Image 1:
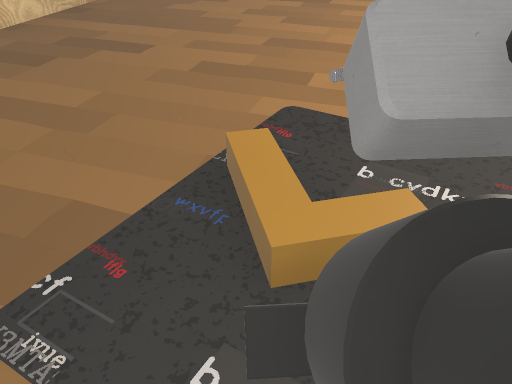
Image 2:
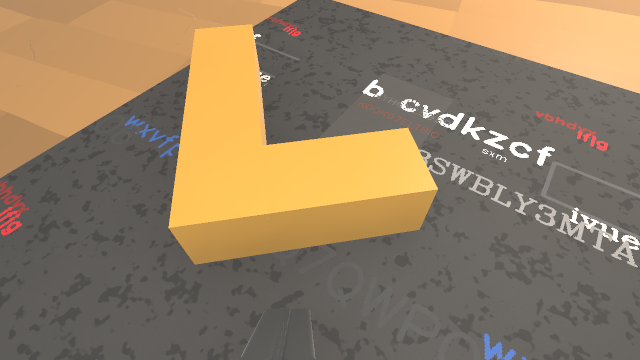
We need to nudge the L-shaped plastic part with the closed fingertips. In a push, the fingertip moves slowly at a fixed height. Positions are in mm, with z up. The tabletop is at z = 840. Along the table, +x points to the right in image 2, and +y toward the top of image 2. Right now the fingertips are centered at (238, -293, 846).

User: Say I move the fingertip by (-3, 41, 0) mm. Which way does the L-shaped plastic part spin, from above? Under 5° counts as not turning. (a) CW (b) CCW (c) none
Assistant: c
